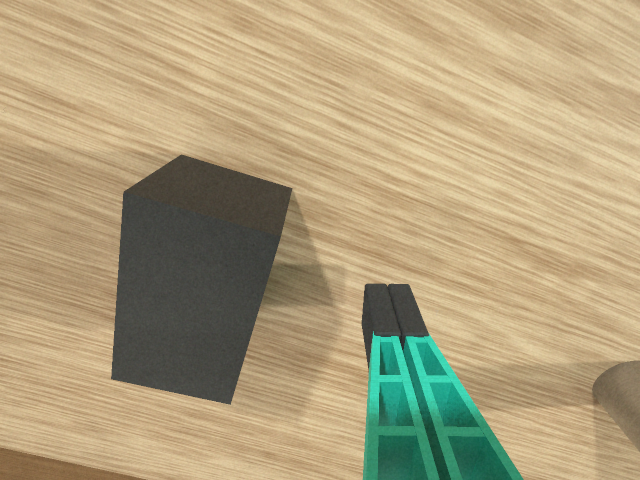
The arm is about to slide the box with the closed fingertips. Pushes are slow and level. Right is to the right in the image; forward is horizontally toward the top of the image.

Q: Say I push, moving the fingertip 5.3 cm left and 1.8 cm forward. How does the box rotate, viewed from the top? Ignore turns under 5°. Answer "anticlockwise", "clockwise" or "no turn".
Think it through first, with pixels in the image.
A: The push goes from (384, 305) to (235, 262).
In the image, it goes mostly left.
The center of mass is at (205, 279). Projected to the push's height, it's at (211, 269).
The push's line passes above the center of mass.
Pushing left, above the center of mass, turns it counterclockwise.
Answer: anticlockwise

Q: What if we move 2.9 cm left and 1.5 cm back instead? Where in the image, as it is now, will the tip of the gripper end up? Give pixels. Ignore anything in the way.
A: (305, 336)

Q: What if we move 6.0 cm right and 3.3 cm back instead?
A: (525, 369)
